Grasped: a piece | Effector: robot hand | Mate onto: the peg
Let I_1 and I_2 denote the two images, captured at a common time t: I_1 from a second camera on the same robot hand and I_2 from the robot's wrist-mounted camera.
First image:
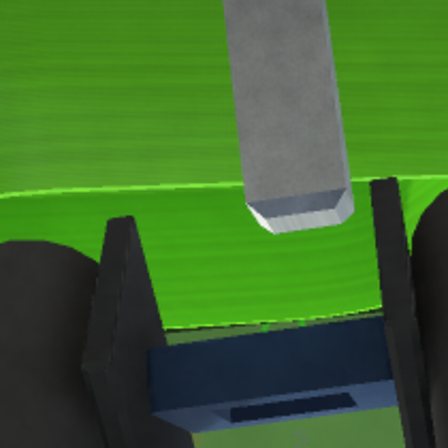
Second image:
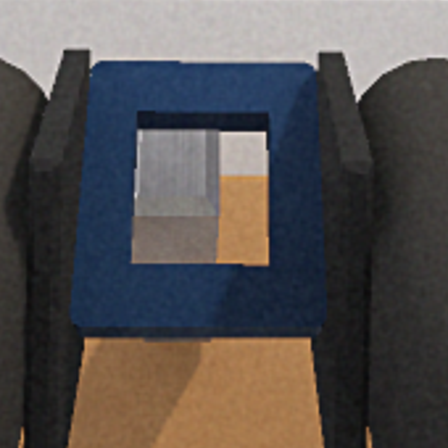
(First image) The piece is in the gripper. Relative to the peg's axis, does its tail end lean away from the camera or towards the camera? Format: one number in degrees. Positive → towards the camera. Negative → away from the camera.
0
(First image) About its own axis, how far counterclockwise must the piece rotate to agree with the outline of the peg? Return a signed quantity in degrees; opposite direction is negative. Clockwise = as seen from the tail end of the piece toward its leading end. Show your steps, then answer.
Across its leading end, its midline runs from (167, 363) to (393, 332)
Matched to the peg, that would run from (167, 363) to (393, 332)
So it's rolled about 0°
=> 0
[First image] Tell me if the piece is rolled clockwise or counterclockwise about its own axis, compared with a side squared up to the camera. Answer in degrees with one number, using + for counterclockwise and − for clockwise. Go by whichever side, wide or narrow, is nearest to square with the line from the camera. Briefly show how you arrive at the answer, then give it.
Across its leading end, its midline runs from (167, 363) to (393, 332)
Square to the camera, that would run from (165, 361) to (393, 334)
So it's rolled about 6° counterclockwise
=> 6
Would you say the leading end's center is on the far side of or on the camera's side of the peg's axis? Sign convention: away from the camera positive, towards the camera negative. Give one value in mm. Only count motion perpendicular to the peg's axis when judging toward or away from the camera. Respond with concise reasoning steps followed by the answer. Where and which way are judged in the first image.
The first image: leading end at (279, 347), peg at (303, 221)
The second image: leading end at (201, 201), peg at (172, 159)
Let g be the gap along the axis, d the offset away from the first image's camera, and s the offset to the right in the first image
s ≈ -3.0 mm
In the first image it looks 9.1 mm out along the axis: 0.97 g + 0.23 d = 9.1
In the second image it looks -3.0 mm out along the axis: 0.27 g + 0.95 d + 0.17 s = -3.0
Solving: g = 10.7 mm, d = -5.7 mm
=> -5.7
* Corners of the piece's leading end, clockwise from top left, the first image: (143, 348), (387, 313), (399, 347), (188, 377)
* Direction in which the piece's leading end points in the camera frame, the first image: [-0.12, -0.93, 0.34]
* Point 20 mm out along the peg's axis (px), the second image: (169, 74)
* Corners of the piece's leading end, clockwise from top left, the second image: (95, 80), (311, 82), (322, 339), (73, 339)
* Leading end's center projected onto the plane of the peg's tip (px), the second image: (200, 238)
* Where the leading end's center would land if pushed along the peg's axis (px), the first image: (263, 209)
